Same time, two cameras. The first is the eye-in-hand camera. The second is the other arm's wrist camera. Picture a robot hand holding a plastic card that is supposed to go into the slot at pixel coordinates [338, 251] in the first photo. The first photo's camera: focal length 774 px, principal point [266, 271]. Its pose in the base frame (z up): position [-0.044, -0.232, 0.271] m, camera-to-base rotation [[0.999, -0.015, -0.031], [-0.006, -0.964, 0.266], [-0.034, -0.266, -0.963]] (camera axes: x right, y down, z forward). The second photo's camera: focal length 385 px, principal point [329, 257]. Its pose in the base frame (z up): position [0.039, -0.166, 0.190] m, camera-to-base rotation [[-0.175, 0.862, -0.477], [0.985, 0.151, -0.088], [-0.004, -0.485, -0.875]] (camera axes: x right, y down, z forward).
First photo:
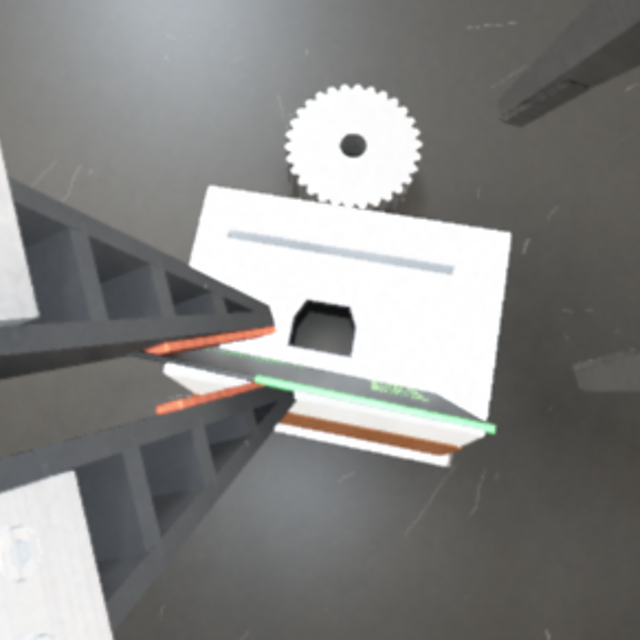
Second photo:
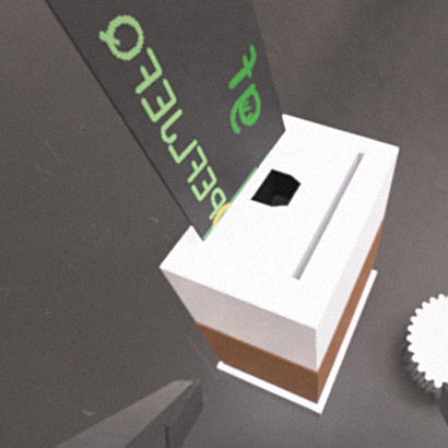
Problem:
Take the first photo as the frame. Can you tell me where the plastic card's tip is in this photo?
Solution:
[318, 369]

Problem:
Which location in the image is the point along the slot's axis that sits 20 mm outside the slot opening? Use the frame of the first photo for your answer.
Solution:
[337, 223]

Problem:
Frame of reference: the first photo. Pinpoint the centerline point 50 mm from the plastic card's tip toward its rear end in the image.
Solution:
[297, 374]

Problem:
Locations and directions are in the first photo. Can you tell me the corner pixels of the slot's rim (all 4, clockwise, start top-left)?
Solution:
[227, 227], [456, 264], [454, 276], [225, 237]

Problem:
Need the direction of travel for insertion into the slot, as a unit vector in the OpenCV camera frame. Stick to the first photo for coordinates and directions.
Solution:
[0.10, 0.28, 0.95]

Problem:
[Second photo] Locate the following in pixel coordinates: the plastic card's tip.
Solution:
[249, 180]

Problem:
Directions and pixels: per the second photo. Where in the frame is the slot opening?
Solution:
[332, 207]

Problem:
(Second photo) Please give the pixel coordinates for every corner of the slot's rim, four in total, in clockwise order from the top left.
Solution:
[358, 149], [365, 152], [299, 279], [290, 276]

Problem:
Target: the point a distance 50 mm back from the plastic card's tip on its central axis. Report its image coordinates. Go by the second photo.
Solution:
[180, 14]

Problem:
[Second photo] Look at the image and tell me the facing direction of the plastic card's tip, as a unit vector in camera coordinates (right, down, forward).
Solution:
[0.14, 0.59, 0.80]

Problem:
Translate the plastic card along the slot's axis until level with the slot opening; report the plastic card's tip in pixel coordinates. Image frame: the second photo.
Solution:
[249, 181]

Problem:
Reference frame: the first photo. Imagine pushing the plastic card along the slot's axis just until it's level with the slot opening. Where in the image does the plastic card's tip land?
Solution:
[318, 369]

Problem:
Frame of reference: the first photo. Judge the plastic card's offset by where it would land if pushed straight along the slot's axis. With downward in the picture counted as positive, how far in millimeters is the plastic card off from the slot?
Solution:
+28.7 mm

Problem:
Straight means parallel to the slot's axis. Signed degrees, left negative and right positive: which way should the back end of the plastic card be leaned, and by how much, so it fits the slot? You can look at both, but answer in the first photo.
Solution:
+2°

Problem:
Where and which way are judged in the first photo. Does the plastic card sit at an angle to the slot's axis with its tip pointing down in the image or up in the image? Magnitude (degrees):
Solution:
up, 10 deg

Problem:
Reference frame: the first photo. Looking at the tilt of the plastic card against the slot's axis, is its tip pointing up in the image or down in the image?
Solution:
up

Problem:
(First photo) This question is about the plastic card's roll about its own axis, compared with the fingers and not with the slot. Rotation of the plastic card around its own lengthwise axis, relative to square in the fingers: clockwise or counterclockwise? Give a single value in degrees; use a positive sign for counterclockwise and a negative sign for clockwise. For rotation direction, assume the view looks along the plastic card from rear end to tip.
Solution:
-27

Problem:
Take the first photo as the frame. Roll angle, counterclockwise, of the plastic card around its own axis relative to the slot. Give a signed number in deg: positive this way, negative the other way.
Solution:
-1

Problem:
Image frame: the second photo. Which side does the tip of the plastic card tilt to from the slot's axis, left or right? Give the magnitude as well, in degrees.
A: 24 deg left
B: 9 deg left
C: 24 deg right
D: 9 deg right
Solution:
D

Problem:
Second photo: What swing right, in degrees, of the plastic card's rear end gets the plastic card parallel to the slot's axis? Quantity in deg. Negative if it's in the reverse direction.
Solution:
9
